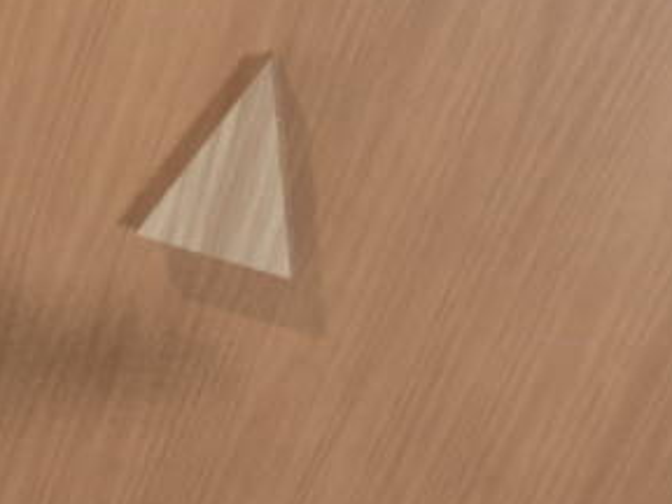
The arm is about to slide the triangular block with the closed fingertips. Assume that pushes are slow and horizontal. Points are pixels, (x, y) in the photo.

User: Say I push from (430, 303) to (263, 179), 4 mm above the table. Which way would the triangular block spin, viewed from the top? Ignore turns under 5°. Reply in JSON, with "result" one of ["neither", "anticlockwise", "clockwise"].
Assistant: {"result": "neither"}
